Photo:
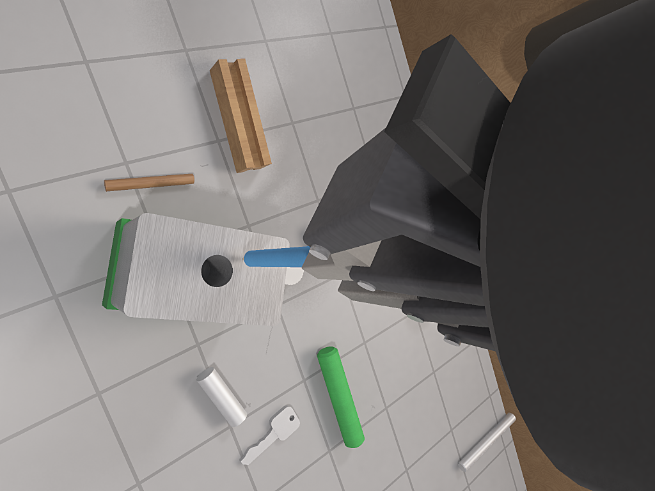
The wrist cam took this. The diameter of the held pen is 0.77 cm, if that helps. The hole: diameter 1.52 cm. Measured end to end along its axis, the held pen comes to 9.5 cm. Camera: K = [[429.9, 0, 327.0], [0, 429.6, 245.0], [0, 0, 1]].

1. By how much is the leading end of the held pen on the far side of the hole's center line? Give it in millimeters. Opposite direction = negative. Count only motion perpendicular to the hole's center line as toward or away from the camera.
12.7

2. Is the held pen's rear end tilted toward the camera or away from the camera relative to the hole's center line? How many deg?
Toward, 0.4 degrees

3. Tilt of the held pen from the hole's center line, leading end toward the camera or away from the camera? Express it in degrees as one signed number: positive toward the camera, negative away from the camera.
-0.4

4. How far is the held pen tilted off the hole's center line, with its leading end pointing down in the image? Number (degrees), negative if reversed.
0.1
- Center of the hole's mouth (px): (217, 270)
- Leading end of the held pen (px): (243, 258)
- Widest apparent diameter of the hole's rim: 32 px
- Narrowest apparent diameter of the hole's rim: 31 px
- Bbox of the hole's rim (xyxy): [201, 254, 232, 287]
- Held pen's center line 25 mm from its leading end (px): (264, 258)
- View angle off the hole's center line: 18.1 degrees
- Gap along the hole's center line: 0.2 mm
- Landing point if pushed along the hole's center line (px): (243, 258)
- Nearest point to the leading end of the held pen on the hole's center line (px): (217, 271)
